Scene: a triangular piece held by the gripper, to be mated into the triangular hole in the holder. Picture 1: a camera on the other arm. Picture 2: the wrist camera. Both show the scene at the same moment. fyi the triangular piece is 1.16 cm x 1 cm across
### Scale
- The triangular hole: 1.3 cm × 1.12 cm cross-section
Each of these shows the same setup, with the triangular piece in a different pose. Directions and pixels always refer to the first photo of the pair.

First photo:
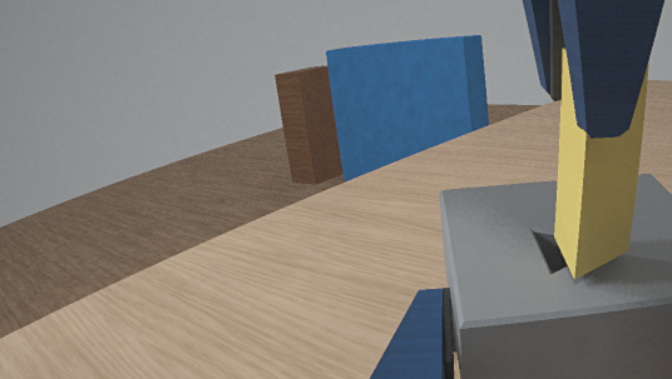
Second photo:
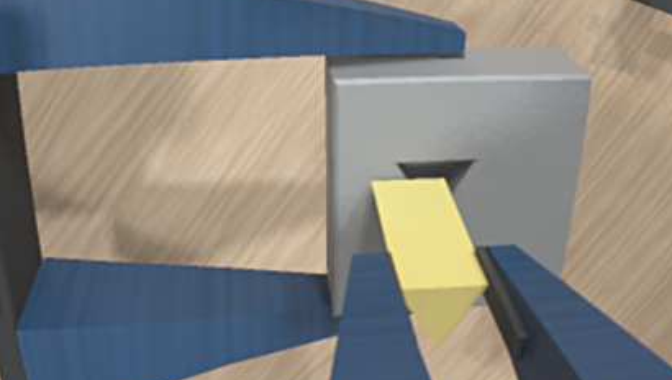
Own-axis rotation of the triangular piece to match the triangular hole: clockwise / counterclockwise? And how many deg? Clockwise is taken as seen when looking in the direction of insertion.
0°
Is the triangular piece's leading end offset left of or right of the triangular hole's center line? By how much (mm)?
3.1 mm right
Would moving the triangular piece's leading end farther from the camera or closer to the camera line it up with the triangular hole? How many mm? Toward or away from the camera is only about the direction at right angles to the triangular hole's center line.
4.1 mm farther
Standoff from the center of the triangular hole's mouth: 1.2 mm

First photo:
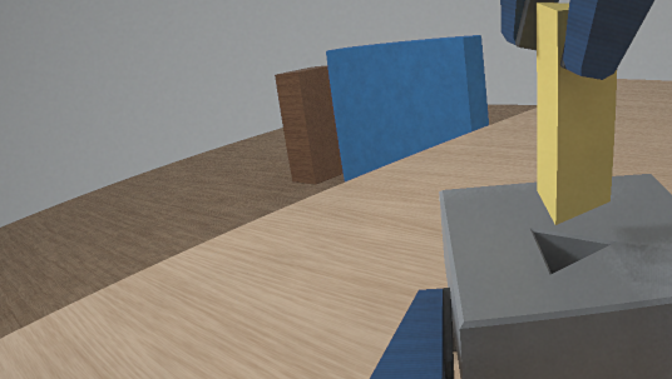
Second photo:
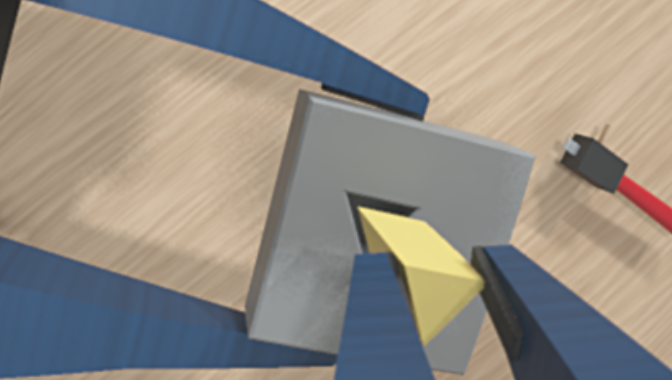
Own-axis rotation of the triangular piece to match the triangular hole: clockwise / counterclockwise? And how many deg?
0°
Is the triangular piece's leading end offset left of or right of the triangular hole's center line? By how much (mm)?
0.1 mm right
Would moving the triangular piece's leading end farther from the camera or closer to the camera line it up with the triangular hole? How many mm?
0.0 mm
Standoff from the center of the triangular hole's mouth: 7.1 mm

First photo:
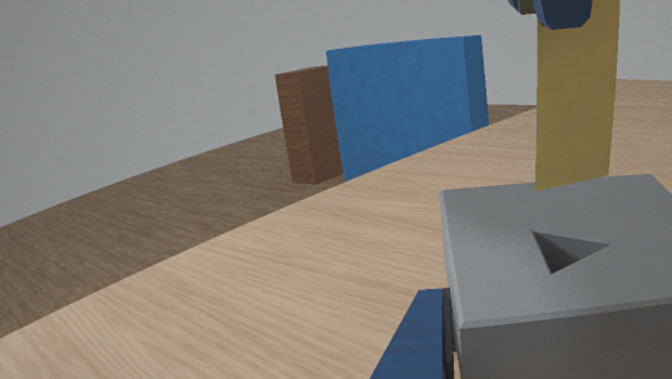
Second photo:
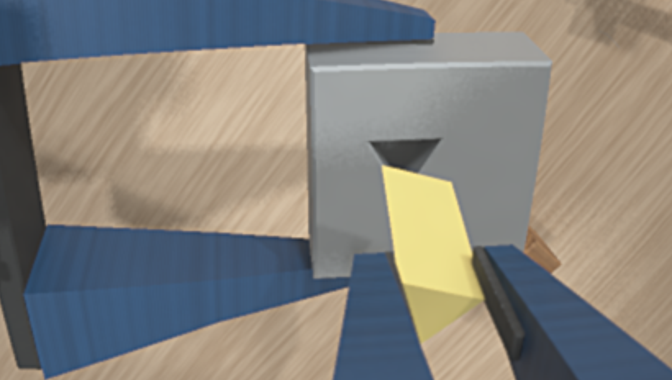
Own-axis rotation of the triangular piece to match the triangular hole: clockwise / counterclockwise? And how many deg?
15° counterclockwise
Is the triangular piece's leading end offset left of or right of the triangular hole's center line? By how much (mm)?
1.1 mm left
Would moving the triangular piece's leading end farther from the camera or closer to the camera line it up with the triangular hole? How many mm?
2.0 mm farther
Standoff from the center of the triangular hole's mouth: 13.1 mm

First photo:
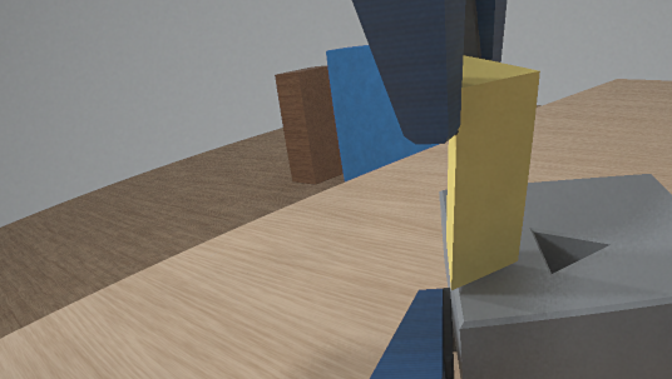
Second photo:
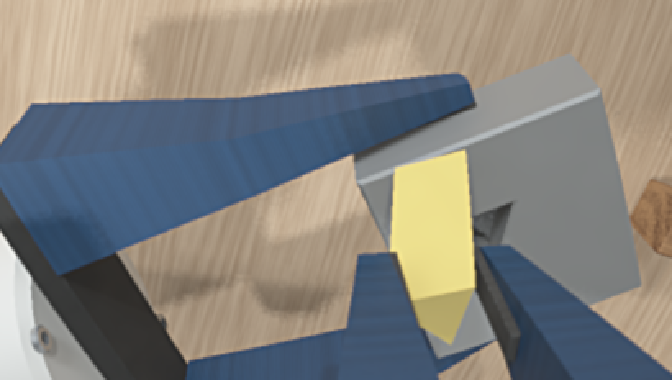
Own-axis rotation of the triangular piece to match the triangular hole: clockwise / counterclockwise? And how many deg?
1° counterclockwise
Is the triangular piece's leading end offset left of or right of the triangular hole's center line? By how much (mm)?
13.9 mm left
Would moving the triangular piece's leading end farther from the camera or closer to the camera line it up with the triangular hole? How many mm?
6.6 mm farther
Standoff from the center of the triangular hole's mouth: 1.3 mm

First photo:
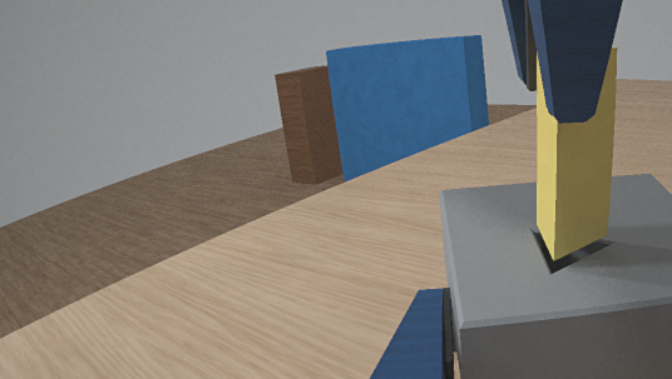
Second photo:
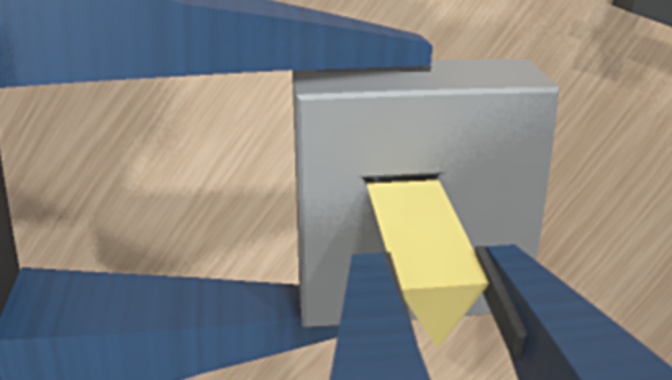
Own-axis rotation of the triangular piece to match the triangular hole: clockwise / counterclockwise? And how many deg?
0°
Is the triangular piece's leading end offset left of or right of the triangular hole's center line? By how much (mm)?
0.0 mm
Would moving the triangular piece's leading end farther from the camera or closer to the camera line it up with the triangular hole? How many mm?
0.0 mm
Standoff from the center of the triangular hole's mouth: 1.4 mm
